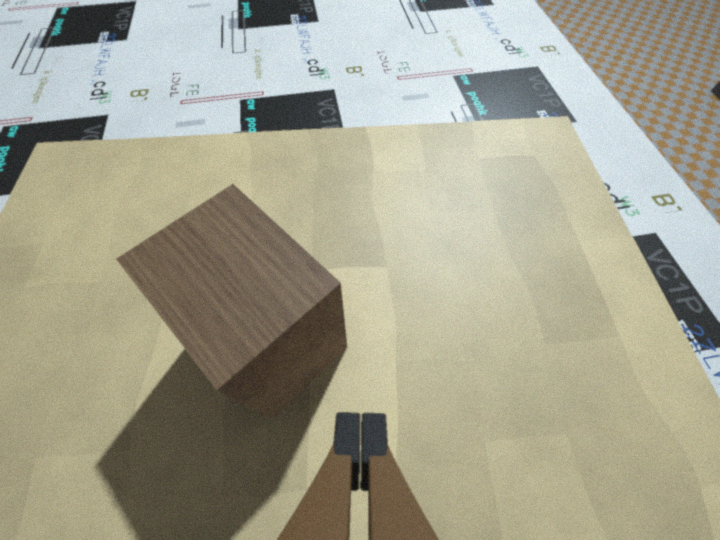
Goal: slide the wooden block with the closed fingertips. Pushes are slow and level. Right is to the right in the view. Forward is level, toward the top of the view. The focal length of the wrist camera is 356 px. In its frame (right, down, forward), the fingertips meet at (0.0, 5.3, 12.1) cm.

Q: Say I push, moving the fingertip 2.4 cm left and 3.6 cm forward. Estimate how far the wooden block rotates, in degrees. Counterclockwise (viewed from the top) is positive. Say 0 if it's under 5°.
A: 8

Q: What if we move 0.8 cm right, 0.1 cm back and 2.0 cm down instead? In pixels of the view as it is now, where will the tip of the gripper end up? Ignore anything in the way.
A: (382, 434)

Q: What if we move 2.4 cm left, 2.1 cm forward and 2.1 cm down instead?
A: (303, 378)
